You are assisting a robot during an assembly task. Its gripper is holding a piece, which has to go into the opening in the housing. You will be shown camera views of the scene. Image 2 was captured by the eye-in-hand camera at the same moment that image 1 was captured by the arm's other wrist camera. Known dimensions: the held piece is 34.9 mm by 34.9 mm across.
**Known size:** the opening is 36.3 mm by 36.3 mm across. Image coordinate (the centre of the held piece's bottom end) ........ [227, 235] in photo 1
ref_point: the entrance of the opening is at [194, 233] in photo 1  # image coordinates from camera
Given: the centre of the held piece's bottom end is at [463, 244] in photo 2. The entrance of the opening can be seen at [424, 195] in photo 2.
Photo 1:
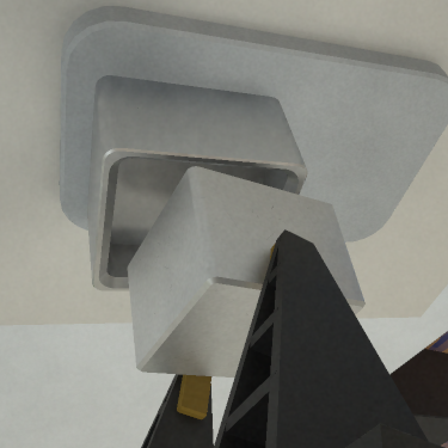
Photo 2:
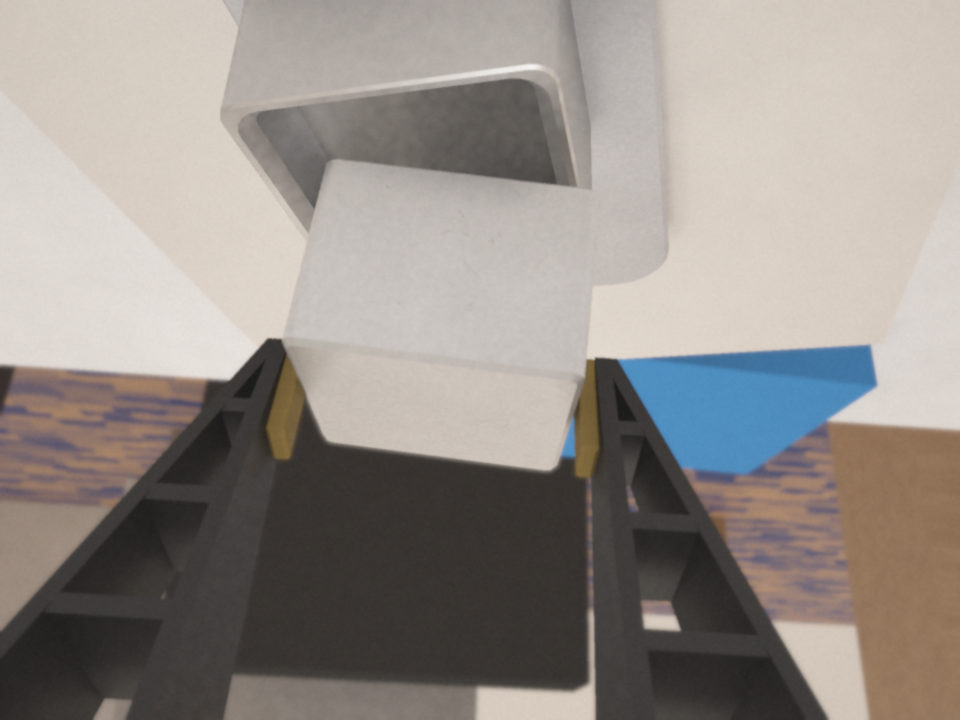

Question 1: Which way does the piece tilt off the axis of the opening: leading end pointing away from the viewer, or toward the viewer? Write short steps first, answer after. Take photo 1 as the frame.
If it were straight, the piece would be seen about 48° from end-on
It's seen about 53° from end-on
Its tail end leans 53 - 48 = 5° away from the viewer, so its leading end points toward the viewer
So: Toward

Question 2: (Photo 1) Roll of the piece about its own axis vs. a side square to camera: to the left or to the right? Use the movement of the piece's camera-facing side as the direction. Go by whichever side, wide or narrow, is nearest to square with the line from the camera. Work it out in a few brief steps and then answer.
Across its leading end, its midline runs from [157, 220] to [288, 249]
Square to the camera, that would run from [153, 250] to [301, 221]
So it's rolled about 36° to the right
So: Right

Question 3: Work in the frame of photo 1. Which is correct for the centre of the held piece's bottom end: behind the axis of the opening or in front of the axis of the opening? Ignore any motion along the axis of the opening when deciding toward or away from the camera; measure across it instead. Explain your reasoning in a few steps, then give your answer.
Photo 1: leading end at [227, 235], opening at [194, 233]
Photo 2: leading end at [463, 244], opening at [424, 195]
Let g be the gap along the axis, d the offset away from photo 1's camera, and s the offset to the right in photo 1
s ≈ 7.1 mm
In photo 1 it looks 2.0 mm out along the axis: 0.73 g + 0.68 d - 0.03 s = 2.0
In photo 2 it looks 6.0 mm across the axis (right is positive): -0.76 d + 0.65 s = 6.0
Solving: g = 4.7 mm, d = -1.8 mm
So: In front

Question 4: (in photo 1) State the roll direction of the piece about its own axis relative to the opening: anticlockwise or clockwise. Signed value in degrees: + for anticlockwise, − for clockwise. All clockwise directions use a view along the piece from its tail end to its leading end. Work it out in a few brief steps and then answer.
Across its leading end, its midline runs from [157, 220] to [288, 249]
Matched to the opening, that would run from [152, 232] to [296, 238]
So it's rolled about 14° clockwise
So: -14

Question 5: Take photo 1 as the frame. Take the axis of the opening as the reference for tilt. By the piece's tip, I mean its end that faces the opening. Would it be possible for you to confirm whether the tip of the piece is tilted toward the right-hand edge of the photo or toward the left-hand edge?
It is tilted toward the right-hand edge.

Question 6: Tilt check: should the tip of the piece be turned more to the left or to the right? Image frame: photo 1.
left

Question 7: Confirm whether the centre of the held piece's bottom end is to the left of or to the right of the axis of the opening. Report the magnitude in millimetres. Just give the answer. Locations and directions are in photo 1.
7.1 mm right

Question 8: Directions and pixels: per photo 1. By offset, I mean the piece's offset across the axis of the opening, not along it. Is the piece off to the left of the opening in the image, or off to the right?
It's off to the right.
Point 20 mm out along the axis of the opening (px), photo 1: [209, 302]
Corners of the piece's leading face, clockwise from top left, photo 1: [191, 165], [330, 204], [253, 286], [129, 266]
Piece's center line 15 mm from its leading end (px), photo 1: [239, 292]
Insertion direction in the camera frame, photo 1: [-0.23, -0.80, 0.56]
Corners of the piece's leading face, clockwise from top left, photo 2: [332, 157], [596, 189], [567, 313], [360, 287]
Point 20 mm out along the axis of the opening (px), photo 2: [414, 321]
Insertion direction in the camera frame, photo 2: [0.04, -0.90, 0.43]
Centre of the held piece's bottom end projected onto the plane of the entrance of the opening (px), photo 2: [465, 216]
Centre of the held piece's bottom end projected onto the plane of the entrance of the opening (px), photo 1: [223, 220]

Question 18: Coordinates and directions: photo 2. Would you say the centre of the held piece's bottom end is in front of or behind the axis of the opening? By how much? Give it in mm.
4.4 mm behind
